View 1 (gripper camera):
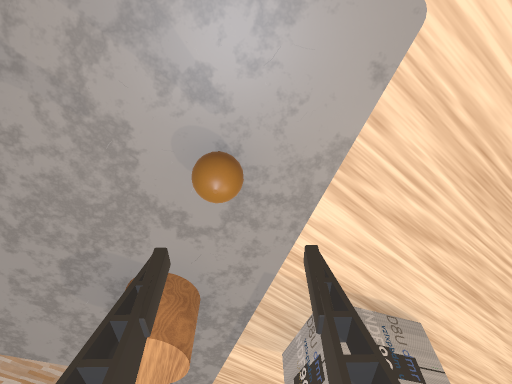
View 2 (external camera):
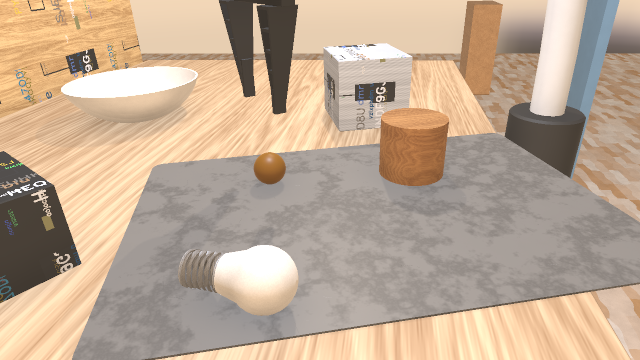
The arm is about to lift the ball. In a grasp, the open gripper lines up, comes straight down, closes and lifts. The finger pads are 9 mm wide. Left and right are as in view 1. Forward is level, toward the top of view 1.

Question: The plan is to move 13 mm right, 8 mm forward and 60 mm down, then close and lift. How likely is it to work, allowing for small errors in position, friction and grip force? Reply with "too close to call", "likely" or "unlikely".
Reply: unlikely

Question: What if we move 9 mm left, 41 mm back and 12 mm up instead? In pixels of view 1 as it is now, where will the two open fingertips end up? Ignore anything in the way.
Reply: (158, 331) and (282, 328)

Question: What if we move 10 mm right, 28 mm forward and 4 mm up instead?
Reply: (180, 214) and (334, 212)
